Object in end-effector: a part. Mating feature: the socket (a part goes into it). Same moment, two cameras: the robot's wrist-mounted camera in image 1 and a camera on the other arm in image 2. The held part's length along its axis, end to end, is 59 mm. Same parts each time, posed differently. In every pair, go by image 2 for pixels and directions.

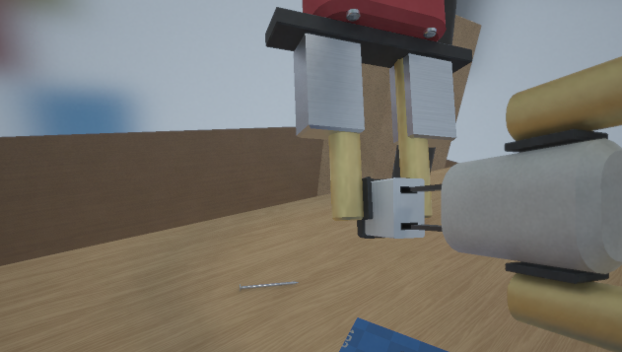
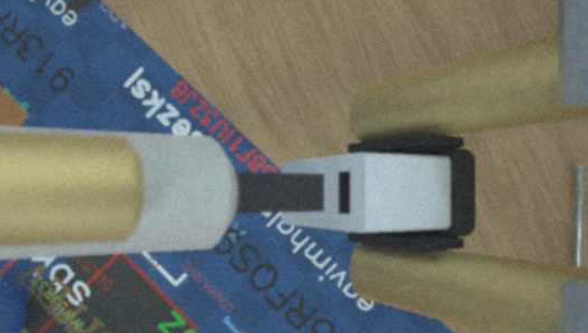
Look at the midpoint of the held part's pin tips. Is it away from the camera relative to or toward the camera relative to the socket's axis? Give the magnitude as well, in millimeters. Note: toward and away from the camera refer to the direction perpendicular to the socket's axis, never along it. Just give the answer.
0.0 mm
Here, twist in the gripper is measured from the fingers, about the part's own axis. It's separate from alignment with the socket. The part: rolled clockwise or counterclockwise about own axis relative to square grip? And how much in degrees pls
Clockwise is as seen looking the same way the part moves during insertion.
0°
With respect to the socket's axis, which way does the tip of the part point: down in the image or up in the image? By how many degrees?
0°
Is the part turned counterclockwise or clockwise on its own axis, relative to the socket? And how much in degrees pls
0°

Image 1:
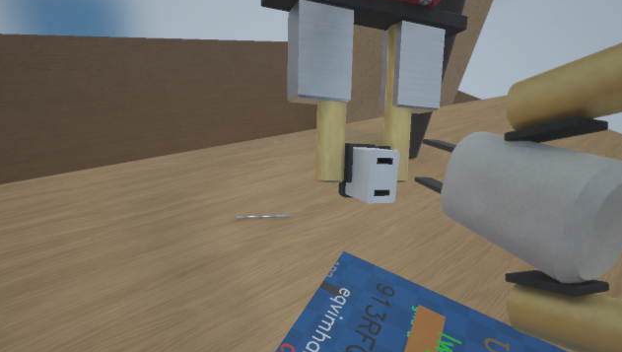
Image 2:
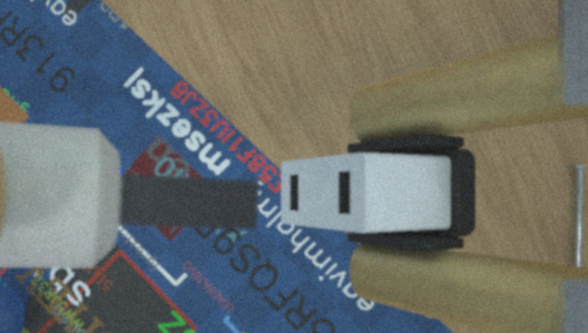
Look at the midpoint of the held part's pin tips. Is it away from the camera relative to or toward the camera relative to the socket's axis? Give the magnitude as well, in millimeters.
Toward, 8.6 mm
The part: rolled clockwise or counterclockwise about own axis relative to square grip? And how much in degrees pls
Clockwise, 1°
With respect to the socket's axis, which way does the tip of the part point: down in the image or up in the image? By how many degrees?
Down, 3°
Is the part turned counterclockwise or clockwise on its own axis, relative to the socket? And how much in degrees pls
Clockwise, 1°

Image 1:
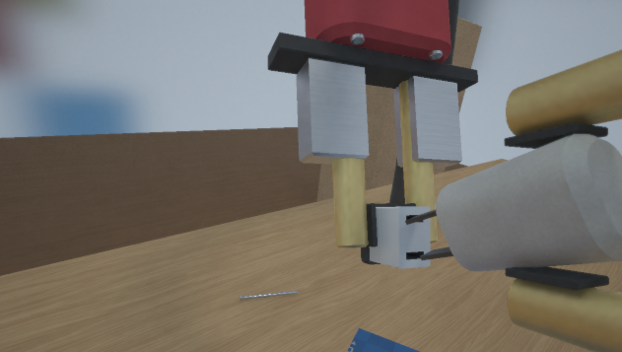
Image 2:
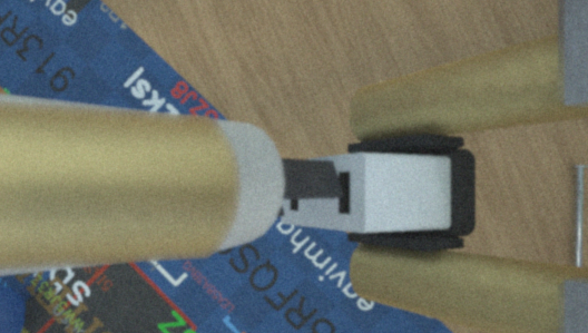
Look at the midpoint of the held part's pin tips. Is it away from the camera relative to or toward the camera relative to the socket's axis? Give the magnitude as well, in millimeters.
0.0 mm
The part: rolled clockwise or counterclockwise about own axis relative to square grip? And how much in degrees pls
Counterclockwise, 18°
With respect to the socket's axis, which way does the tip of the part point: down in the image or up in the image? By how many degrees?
0°
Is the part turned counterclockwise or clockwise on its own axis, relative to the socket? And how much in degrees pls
Counterclockwise, 18°
